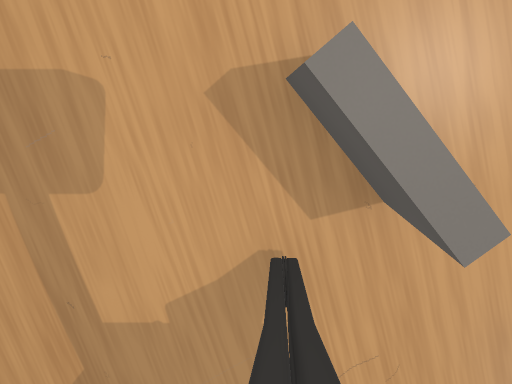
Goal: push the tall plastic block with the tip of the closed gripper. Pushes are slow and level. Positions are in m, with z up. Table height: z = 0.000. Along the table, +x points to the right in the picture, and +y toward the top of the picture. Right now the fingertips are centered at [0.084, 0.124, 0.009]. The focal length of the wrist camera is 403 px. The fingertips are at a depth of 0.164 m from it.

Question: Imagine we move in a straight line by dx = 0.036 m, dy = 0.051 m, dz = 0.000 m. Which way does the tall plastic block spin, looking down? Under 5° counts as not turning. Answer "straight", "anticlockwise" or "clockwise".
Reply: anticlockwise

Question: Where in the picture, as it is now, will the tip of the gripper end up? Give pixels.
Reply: [382, 138]

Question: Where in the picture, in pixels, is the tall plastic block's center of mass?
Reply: [372, 139]

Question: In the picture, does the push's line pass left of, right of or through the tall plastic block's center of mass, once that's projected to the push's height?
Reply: Right of it
